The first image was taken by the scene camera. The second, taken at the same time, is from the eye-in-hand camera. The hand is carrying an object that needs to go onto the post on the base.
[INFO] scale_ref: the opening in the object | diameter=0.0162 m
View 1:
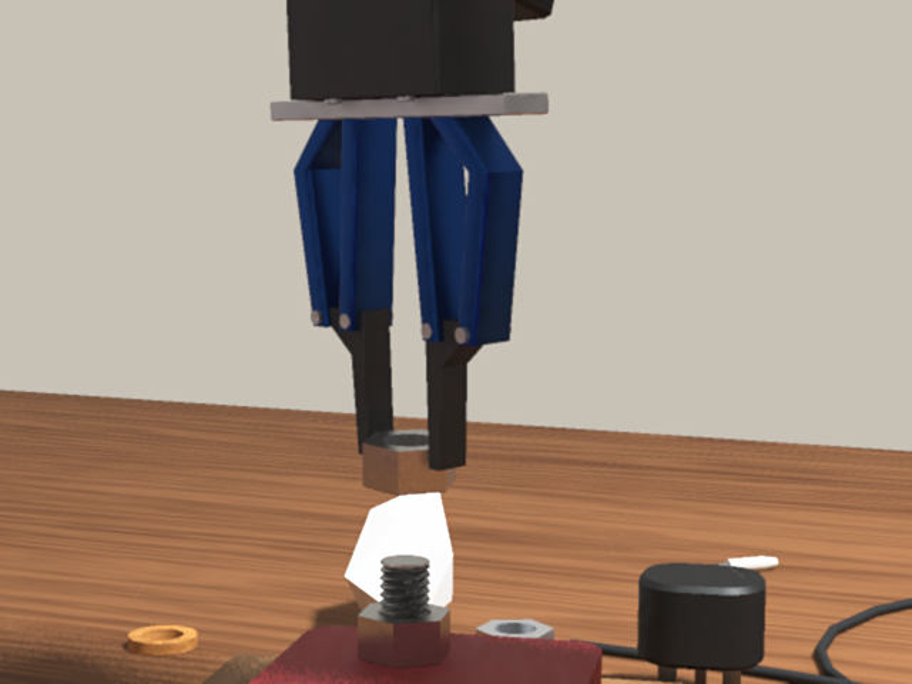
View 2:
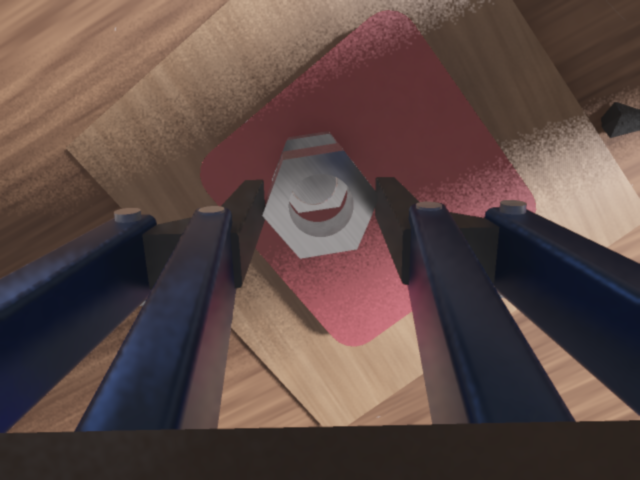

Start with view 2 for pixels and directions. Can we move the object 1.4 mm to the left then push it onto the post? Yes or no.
No. Swing the object's rear end 4° to the left and 3° toward the top of the picture, pivoting on its leading end. Then make that move, and push it straight on.
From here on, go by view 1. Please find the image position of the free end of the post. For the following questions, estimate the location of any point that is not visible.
(404, 559)
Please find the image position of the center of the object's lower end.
(409, 483)
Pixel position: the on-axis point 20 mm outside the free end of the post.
(405, 494)
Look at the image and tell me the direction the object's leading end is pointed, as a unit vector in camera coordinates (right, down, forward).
[-0.01, 0.98, 0.18]
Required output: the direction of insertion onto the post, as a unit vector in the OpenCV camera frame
[-0.01, 0.99, 0.10]
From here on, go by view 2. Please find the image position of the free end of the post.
(313, 181)
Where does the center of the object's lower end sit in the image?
(317, 193)
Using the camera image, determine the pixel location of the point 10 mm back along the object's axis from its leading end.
(320, 202)
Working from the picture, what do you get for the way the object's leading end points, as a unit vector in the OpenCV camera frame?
[-0.07, -0.31, 0.95]
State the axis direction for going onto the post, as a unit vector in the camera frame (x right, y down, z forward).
[0.00, -0.27, 0.96]
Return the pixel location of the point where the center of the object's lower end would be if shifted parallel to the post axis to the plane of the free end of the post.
(317, 180)
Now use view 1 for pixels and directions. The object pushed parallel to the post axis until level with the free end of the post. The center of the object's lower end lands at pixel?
(409, 560)
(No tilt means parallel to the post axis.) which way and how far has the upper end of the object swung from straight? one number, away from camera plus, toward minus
-5°
